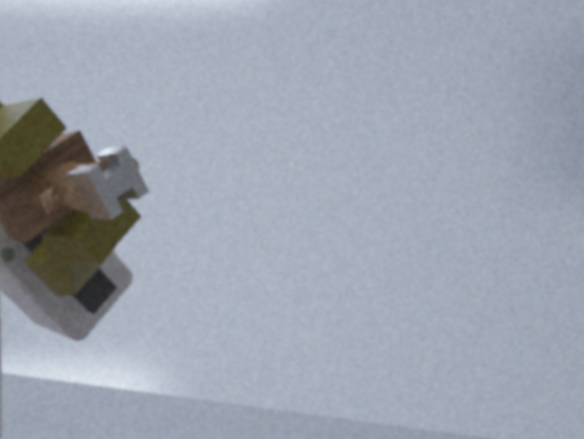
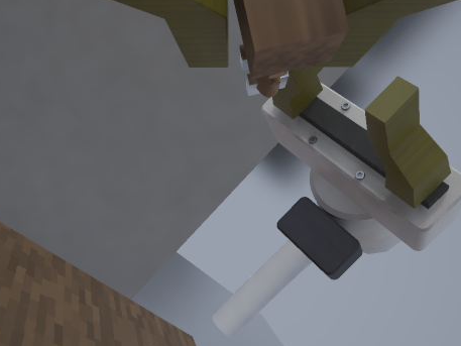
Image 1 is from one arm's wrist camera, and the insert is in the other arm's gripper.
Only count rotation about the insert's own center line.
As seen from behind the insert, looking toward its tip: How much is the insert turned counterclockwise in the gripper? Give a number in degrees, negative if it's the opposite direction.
13.0

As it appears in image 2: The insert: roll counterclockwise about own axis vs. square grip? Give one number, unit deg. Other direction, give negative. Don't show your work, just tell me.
13.0
